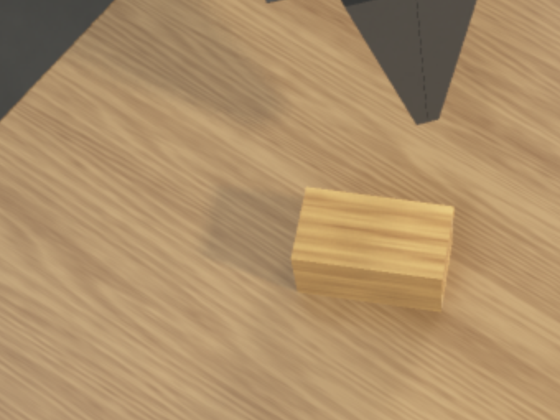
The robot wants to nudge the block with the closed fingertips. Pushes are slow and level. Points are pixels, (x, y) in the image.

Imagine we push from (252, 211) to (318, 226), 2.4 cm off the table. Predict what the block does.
It slides along with almost no turn.
